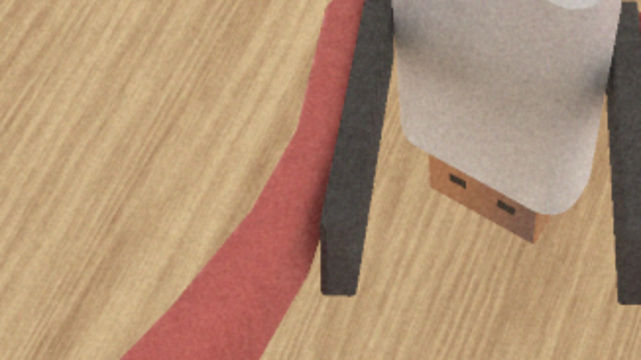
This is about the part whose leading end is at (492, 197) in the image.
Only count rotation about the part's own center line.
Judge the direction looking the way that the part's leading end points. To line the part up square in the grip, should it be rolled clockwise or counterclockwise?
Counterclockwise

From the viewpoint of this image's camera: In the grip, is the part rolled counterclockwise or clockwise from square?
Clockwise

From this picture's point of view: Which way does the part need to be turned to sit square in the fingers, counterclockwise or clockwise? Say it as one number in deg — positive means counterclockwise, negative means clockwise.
28

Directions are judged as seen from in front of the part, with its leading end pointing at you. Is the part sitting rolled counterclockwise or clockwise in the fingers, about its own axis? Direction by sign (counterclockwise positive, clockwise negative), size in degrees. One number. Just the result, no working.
28
